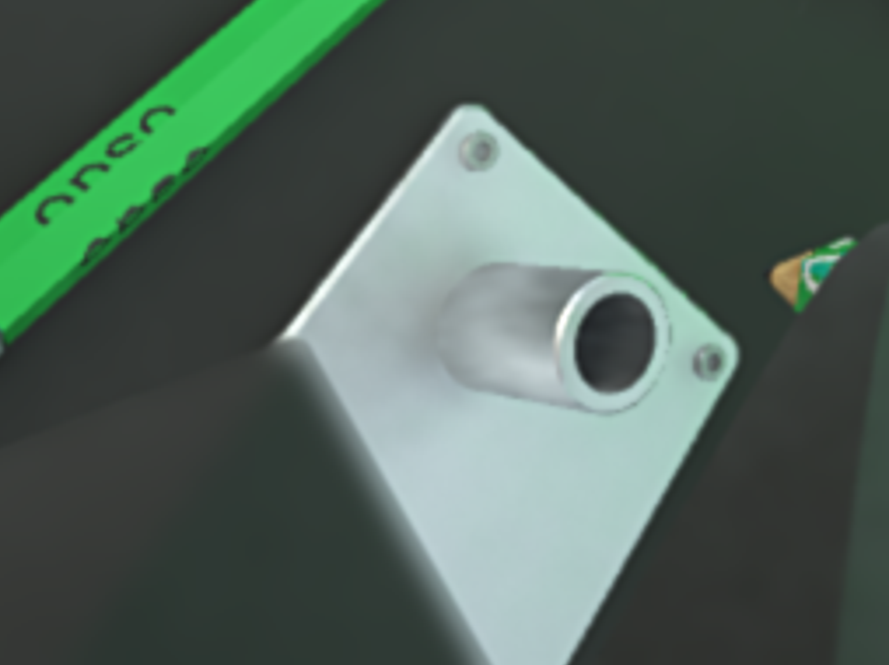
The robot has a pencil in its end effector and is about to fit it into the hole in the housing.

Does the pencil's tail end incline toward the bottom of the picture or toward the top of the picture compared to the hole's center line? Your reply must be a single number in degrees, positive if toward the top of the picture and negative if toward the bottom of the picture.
-4

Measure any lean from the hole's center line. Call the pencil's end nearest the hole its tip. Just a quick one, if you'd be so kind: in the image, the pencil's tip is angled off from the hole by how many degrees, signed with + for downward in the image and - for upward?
-4°

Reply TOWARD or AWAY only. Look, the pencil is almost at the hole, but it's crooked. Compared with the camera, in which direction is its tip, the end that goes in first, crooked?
AWAY

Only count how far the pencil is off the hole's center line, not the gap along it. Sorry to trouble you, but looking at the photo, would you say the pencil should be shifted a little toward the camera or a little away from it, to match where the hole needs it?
toward

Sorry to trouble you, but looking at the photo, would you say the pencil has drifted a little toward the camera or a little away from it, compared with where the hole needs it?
away
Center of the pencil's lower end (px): (767, 273)
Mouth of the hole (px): (616, 342)
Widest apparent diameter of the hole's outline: 104 px
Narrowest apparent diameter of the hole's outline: 81 px
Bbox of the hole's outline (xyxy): [573, 292, 656, 394]
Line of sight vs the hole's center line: 35 degrees
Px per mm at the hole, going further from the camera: 6.9
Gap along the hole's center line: 19.2 mm
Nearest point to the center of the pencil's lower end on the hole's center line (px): (714, 356)
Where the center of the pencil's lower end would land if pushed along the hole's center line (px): (669, 266)
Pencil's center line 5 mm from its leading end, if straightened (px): (795, 275)
